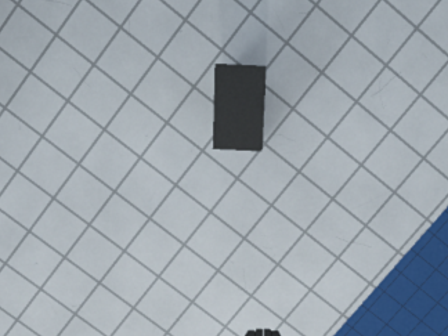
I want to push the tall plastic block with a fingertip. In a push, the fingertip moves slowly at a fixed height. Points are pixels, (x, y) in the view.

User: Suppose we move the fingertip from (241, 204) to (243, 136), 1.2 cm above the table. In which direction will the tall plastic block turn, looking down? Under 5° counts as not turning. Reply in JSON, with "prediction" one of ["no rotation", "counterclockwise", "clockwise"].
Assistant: {"prediction": "no rotation"}
